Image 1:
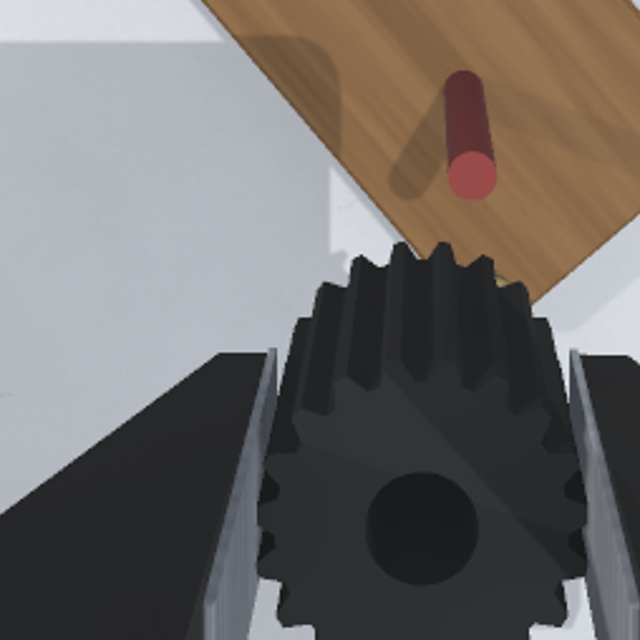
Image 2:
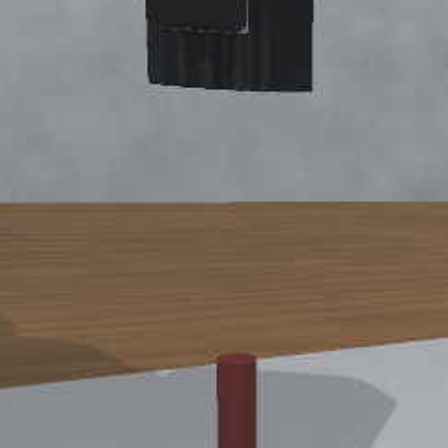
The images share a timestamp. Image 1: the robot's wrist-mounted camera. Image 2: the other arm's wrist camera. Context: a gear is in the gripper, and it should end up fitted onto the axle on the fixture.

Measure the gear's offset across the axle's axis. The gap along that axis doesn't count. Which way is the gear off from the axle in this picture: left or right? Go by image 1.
left
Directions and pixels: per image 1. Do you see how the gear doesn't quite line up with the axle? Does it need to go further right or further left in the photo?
It needs to go further right.
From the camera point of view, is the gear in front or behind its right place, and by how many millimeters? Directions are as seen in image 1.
Behind, 1.9 mm
